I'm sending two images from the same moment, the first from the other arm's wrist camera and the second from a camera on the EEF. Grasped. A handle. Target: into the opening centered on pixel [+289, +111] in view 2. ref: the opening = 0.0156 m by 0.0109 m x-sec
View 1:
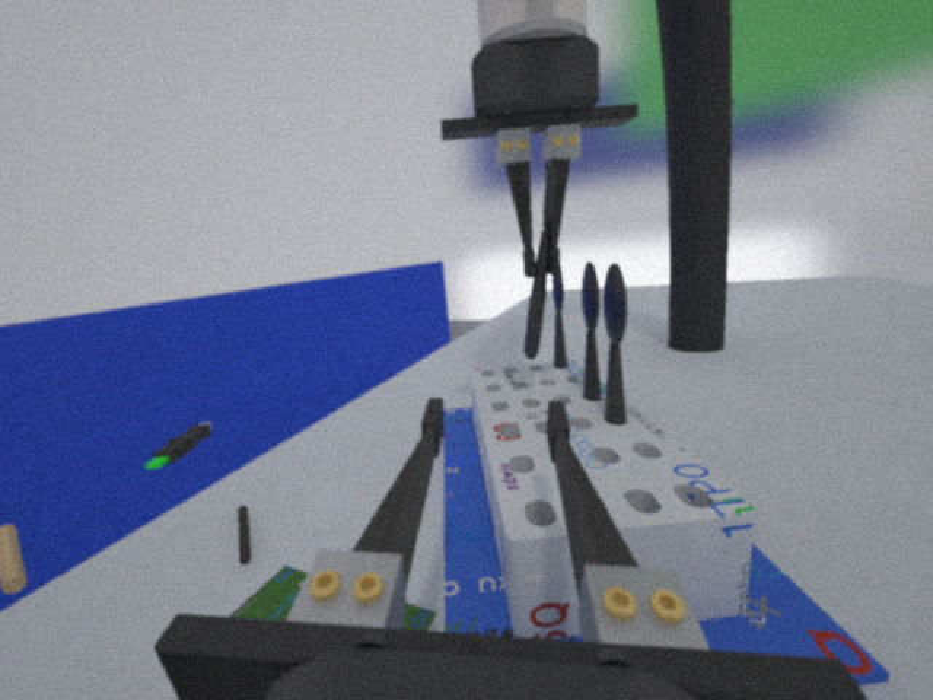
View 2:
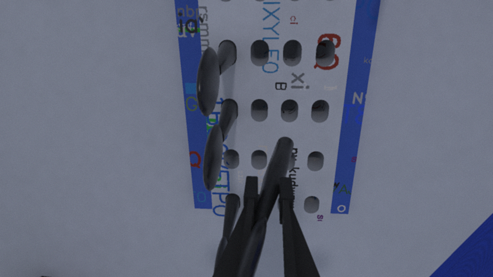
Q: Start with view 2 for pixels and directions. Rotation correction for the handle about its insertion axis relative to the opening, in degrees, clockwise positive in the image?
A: -19
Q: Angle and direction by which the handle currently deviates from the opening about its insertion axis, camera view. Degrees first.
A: 19° clockwise
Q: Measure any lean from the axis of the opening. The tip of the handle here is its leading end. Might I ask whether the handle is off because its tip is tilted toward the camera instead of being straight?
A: No
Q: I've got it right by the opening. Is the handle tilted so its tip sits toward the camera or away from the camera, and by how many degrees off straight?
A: Tip away from the camera, 4°
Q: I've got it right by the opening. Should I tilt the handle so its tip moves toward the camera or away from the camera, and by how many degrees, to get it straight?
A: Tip toward the camera, 4°
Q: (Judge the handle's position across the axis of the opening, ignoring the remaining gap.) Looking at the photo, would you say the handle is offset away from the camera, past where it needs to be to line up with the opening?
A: Yes
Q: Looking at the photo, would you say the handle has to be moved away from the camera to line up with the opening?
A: No
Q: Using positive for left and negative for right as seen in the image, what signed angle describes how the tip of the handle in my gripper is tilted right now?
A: -9°
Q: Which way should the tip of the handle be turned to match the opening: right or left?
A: Left
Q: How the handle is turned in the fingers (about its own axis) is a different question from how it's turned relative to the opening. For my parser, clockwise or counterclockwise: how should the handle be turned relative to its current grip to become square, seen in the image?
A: counterclockwise
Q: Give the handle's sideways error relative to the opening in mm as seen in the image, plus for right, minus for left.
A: -5 mm
